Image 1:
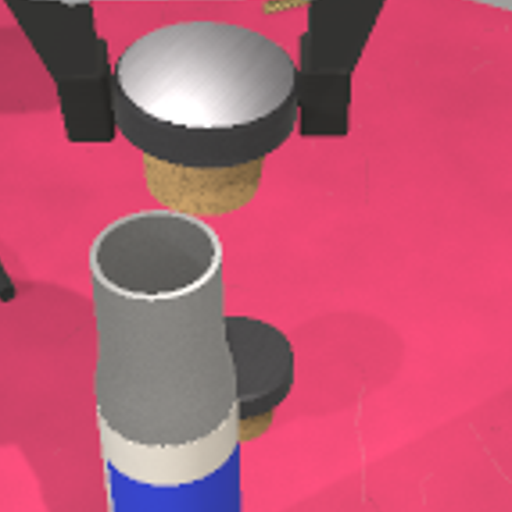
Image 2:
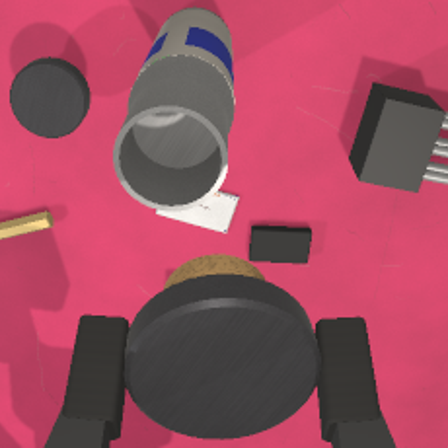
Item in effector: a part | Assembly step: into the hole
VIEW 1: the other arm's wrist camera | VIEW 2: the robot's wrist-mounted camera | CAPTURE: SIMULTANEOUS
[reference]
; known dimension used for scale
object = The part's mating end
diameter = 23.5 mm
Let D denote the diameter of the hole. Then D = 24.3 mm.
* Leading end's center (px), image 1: (202, 178)
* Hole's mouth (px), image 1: (155, 253)
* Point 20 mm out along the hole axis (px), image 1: (149, 180)
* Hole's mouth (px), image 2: (170, 160)
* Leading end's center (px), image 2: (215, 298)
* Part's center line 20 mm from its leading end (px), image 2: (222, 361)
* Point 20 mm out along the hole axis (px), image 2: (162, 196)
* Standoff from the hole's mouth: 33.8 mm
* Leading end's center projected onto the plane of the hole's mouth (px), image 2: (218, 221)
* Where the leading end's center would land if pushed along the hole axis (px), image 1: (209, 307)

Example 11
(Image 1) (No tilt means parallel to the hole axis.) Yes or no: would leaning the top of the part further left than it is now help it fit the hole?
yes

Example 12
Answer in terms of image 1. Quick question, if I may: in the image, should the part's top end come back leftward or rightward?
It should come back 4° leftward.

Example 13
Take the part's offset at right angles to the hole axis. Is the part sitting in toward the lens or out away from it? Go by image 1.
in
